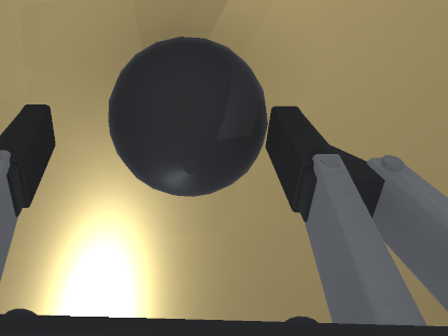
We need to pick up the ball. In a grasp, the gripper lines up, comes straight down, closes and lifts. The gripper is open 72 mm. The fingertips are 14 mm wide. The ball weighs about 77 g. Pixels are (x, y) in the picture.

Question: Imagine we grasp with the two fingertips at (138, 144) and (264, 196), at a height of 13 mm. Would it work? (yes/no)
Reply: no
